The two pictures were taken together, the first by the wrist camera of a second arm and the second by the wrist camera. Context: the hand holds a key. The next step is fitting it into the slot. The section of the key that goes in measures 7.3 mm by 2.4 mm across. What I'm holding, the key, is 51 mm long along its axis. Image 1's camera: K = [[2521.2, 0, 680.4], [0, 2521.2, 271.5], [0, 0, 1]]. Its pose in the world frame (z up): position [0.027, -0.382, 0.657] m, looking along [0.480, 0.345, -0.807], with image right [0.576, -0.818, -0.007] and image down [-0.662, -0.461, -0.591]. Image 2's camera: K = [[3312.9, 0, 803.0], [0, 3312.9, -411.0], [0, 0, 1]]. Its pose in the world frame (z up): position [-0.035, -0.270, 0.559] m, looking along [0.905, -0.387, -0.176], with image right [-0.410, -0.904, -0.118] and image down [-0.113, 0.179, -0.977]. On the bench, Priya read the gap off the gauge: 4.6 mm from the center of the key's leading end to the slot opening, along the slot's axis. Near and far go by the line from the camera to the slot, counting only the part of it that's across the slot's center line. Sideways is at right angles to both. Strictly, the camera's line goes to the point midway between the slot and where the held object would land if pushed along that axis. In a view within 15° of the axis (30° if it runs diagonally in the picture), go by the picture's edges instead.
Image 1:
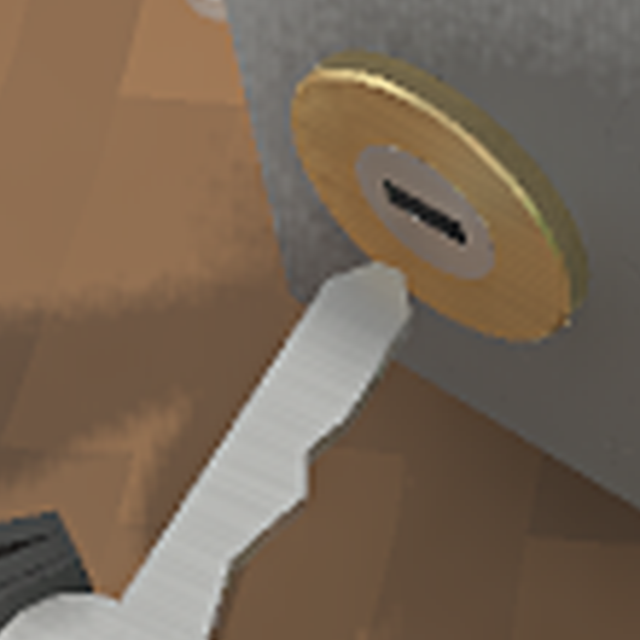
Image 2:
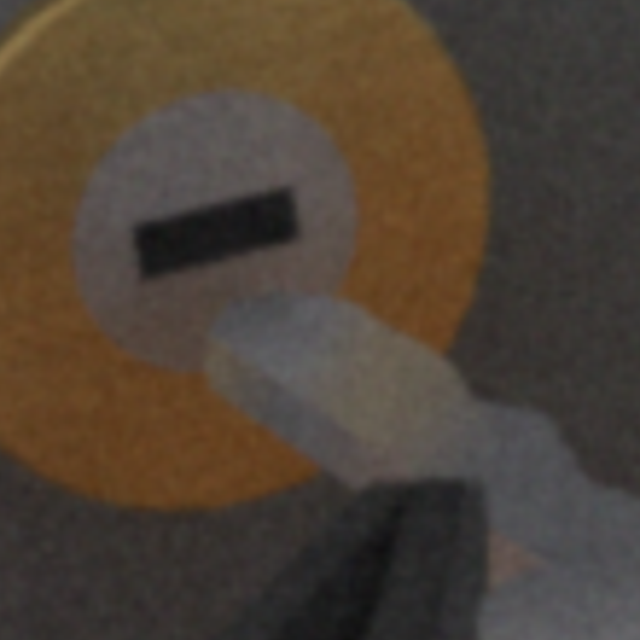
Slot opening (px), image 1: (425, 212)
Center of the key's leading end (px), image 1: (390, 276)
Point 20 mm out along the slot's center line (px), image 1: (250, 394)
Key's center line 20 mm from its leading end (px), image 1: (258, 487)
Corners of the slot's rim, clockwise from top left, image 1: (384, 178), (463, 224), (466, 246), (387, 201)
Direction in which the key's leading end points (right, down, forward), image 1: [0.41, -0.75, 0.51]
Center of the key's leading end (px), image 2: (253, 322)
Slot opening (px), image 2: (217, 232)
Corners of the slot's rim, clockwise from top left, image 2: (131, 225), (292, 183), (301, 239), (140, 282)
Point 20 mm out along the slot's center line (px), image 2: (341, 375)
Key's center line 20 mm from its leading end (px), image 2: (474, 467)
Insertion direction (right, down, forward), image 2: [-0.41, -0.11, 0.90]
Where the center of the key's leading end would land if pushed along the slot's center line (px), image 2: (227, 290)
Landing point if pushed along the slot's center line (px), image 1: (429, 235)

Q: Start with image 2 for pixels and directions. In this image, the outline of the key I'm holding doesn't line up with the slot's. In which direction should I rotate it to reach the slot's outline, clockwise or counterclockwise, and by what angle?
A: Counterclockwise, 7°.

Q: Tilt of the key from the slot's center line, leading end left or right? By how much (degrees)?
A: 11° left

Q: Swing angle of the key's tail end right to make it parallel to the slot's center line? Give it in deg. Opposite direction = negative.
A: -11

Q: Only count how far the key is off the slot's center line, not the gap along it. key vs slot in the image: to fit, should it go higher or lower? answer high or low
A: high

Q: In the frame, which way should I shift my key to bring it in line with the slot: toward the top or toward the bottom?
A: top
